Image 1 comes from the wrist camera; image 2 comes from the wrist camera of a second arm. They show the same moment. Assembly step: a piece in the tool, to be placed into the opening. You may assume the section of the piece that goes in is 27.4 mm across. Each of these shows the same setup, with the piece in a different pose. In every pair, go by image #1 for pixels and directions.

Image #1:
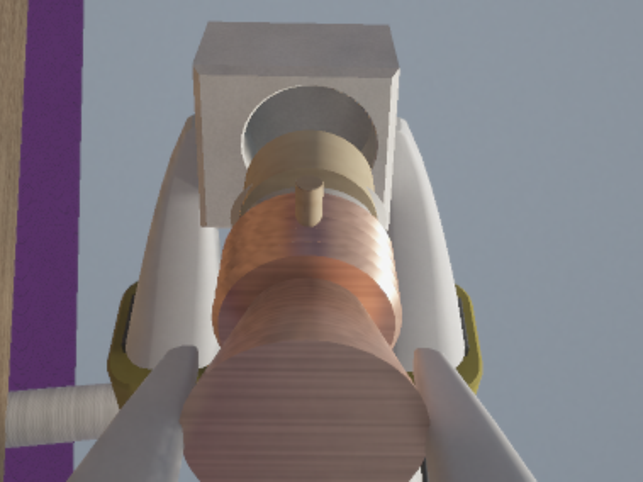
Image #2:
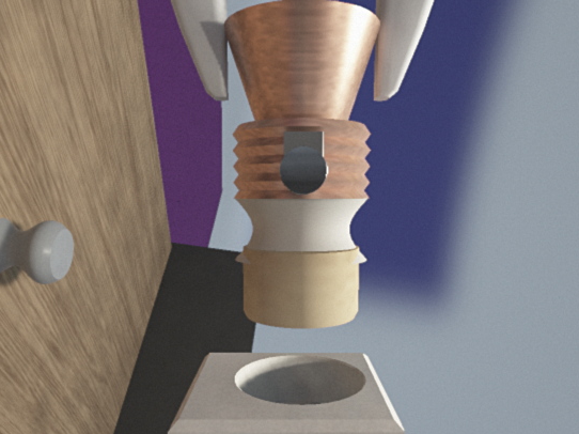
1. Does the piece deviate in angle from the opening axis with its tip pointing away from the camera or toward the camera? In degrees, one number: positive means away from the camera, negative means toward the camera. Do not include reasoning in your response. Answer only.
0
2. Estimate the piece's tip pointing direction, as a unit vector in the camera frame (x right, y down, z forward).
[-0.01, -0.41, 0.91]
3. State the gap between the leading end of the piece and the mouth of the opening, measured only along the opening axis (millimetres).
16

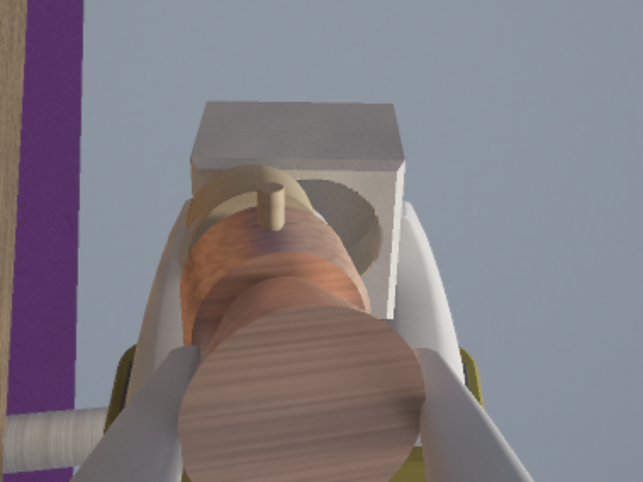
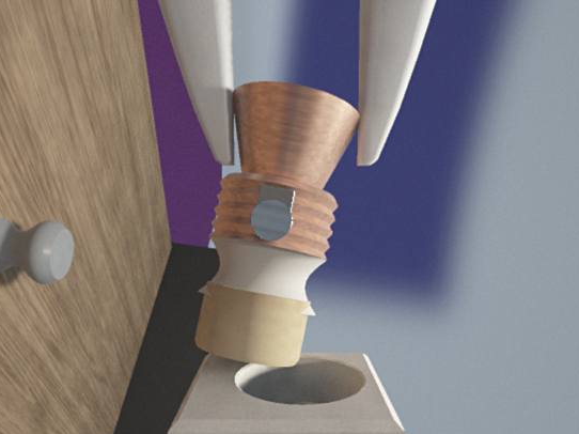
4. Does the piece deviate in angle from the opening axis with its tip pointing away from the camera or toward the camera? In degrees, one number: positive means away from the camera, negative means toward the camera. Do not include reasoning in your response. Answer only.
11
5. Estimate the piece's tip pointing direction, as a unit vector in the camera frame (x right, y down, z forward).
[-0.21, -0.24, 0.95]
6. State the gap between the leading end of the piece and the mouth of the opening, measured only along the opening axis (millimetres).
4
